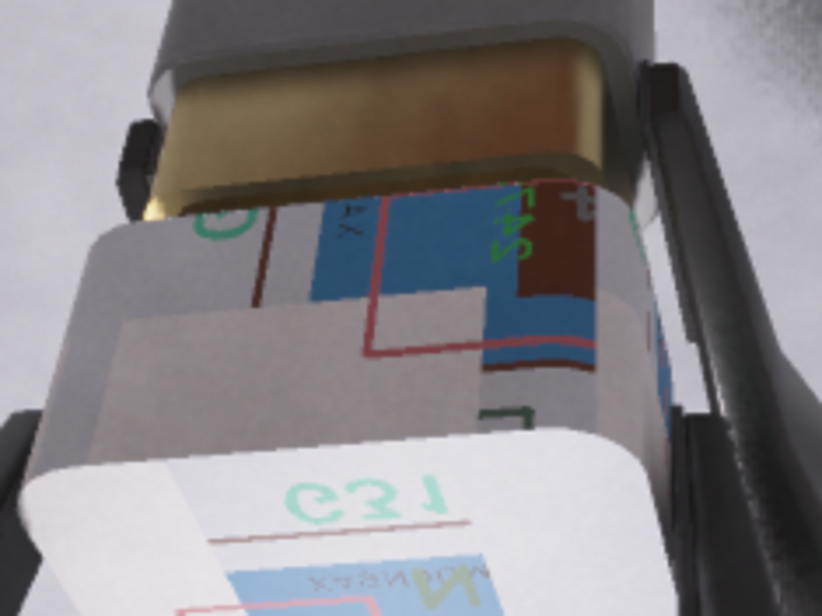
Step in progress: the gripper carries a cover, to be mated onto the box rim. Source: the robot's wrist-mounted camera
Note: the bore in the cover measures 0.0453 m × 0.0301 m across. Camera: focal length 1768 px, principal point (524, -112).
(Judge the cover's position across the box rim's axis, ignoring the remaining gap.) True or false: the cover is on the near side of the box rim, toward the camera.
True
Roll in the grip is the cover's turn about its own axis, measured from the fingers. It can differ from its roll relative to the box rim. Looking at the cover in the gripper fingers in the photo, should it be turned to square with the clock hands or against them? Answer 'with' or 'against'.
with
